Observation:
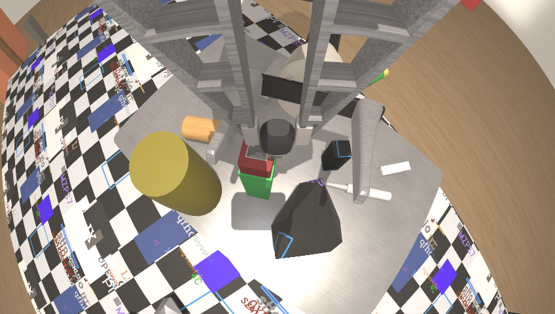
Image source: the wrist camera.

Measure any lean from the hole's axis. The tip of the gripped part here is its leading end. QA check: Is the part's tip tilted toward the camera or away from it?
The tip is tilted 3° toward the camera.

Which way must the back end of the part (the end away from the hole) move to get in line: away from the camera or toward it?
Toward it

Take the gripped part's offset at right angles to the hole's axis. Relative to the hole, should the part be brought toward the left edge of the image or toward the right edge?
It should be brought toward the left edge.

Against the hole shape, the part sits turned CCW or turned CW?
CCW

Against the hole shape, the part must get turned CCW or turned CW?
CW
